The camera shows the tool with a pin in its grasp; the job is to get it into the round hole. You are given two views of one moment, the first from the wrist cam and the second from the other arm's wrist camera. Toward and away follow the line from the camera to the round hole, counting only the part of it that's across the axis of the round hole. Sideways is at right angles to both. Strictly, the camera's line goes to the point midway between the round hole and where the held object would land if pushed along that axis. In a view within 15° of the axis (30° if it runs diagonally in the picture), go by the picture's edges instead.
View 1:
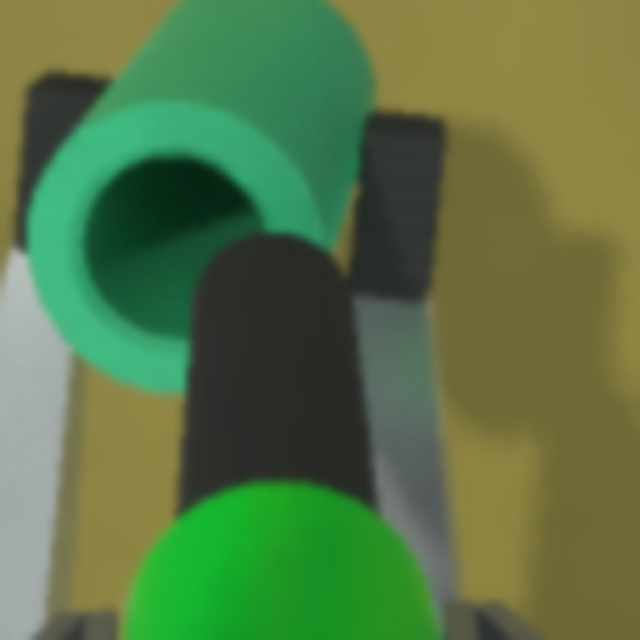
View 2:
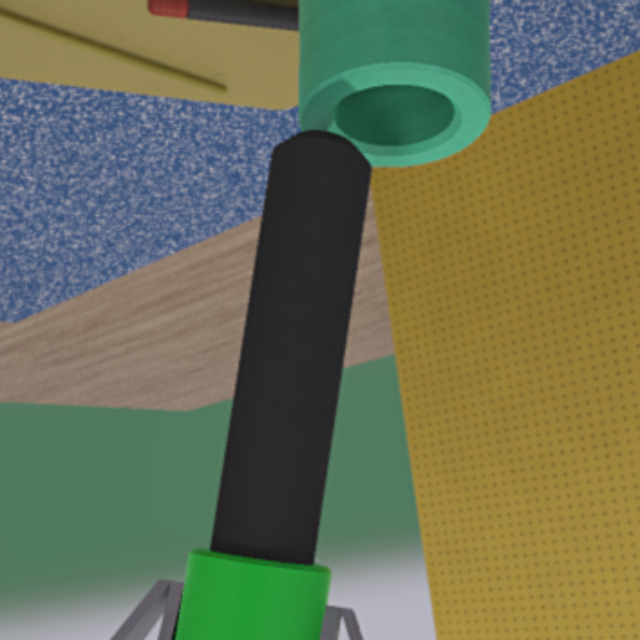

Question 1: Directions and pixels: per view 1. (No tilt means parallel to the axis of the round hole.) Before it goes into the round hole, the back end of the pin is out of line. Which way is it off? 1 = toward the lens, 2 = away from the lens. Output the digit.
1
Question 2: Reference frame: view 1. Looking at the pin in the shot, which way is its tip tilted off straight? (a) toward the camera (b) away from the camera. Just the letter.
b
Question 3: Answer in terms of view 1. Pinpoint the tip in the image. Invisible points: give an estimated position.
(272, 301)
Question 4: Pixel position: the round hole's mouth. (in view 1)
(173, 251)
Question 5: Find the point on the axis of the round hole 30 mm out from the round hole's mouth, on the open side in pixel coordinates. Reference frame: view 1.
(87, 409)
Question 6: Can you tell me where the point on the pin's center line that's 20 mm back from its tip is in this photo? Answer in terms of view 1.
(275, 409)
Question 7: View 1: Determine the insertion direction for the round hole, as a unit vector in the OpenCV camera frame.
[0.13, -0.12, 0.98]
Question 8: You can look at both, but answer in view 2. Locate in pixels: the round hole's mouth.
(393, 123)
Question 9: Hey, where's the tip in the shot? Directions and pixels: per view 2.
(324, 147)
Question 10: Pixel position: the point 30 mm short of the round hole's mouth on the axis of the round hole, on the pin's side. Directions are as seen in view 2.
(394, 369)
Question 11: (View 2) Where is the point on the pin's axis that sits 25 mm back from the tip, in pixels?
(292, 355)
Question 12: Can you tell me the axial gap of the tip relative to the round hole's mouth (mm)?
3.8
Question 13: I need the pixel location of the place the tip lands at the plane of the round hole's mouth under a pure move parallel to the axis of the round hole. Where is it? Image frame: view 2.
(324, 116)
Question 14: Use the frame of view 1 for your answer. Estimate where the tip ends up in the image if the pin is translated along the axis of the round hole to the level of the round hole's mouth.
(279, 283)
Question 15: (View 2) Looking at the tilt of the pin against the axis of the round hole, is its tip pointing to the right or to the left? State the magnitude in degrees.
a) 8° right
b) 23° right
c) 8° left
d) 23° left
a
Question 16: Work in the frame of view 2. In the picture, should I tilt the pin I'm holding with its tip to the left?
Yes
